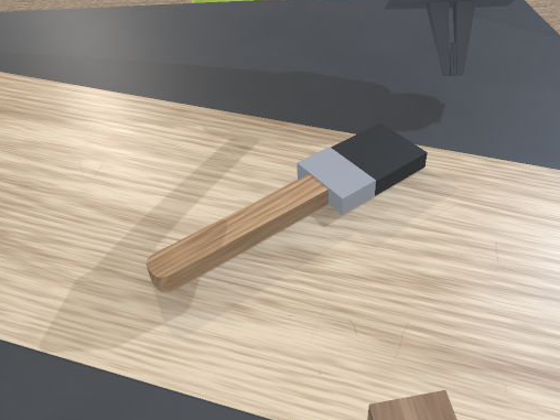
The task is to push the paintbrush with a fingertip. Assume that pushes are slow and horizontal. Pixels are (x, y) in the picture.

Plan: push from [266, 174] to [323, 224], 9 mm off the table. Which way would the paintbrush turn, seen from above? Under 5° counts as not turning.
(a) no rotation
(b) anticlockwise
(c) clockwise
b
